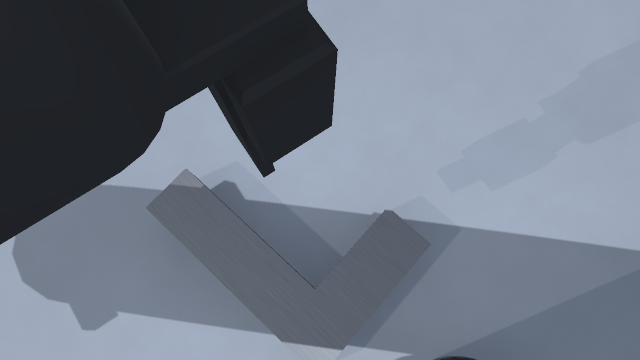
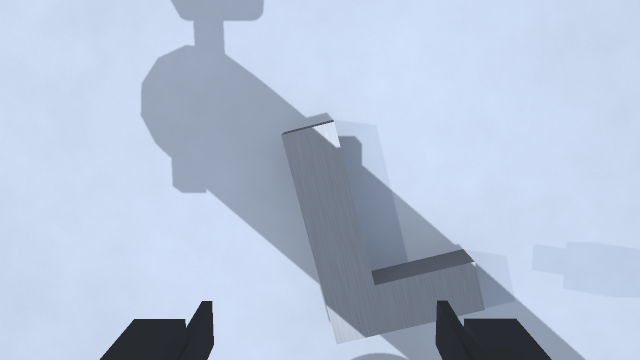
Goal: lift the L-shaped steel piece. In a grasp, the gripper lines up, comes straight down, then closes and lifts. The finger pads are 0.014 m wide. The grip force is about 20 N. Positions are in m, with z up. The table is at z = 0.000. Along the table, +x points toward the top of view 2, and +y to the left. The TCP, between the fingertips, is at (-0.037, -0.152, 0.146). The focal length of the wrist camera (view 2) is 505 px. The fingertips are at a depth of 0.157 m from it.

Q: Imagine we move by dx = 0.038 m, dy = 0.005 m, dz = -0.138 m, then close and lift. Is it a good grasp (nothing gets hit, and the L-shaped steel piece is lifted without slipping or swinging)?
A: No.

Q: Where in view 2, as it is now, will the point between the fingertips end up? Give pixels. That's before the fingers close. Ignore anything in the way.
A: (314, 152)

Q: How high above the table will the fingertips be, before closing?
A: 0.008 m
